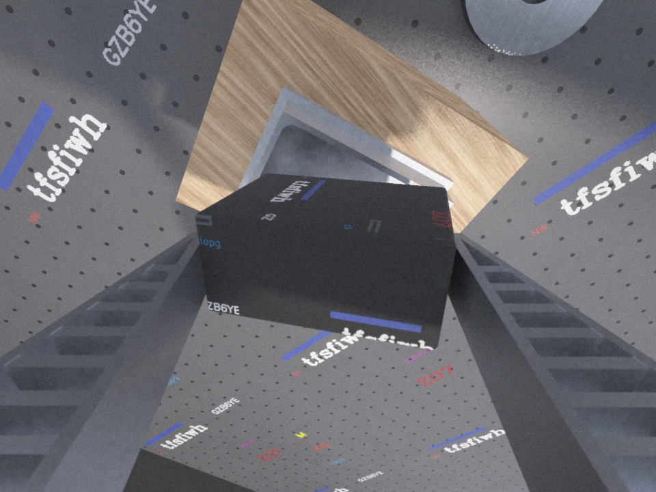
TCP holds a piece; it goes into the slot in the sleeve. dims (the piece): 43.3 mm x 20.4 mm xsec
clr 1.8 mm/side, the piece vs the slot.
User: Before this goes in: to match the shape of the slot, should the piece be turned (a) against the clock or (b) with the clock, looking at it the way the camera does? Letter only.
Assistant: b
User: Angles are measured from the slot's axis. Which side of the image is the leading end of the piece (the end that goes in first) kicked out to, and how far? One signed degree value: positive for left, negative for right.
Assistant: -13°
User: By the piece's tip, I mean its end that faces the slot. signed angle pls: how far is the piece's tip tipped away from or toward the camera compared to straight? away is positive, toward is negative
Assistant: +13°
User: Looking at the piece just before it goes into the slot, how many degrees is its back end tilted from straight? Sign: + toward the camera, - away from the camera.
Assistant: +13°
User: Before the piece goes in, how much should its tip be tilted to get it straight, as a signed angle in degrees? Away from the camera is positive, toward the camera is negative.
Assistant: -13°
